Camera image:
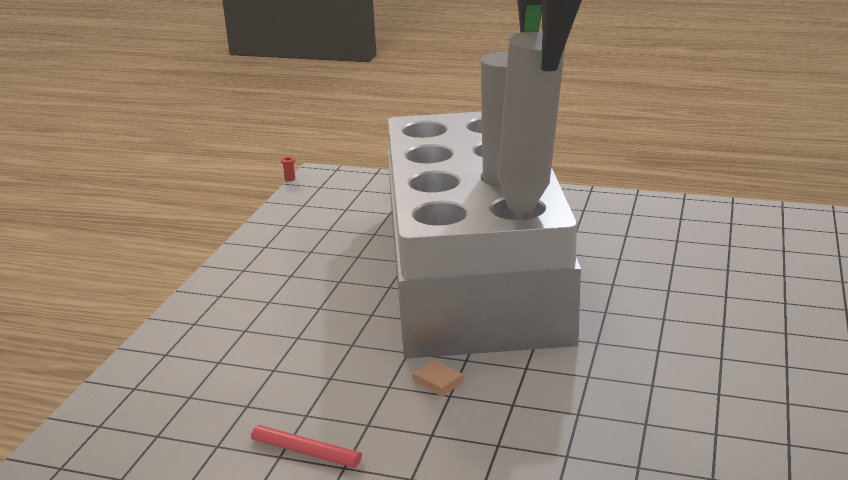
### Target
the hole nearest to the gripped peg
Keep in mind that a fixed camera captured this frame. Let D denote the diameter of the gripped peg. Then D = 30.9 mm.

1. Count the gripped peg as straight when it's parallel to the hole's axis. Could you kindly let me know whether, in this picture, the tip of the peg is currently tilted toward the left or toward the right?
The tip is tilted toward the left.
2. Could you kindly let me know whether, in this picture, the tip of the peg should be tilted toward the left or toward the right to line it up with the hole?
The tip should be tilted toward the right.
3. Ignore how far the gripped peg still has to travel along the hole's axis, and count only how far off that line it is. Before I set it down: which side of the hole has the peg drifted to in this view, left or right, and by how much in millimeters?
Right, 1.9 millimeters
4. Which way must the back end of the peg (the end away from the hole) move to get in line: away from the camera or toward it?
Away from the camera
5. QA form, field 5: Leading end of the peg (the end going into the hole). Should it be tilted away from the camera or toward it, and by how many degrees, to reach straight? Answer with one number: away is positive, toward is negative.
-2°
